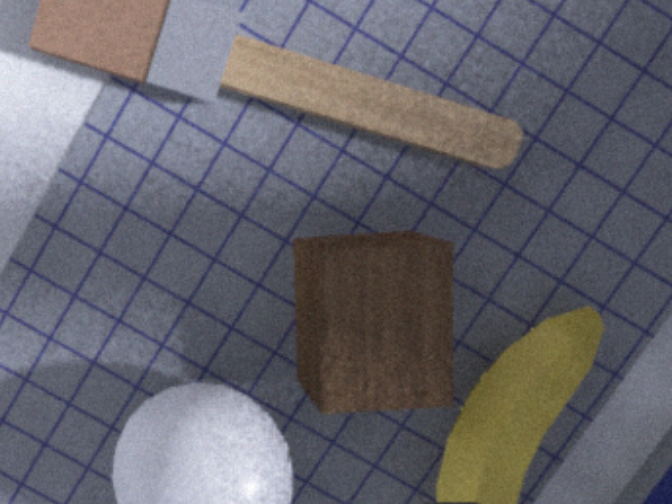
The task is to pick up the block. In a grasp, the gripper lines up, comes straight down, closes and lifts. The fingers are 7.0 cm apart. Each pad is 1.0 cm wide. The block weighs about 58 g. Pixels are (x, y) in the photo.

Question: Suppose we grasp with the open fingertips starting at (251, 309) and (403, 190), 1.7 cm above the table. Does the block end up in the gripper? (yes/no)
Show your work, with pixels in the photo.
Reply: Way in: clear.
The fingers overlap it by 1.9 cm from their tips.
They meet a corner or a slope.
That's too steep for friction to hold.
Answer: no
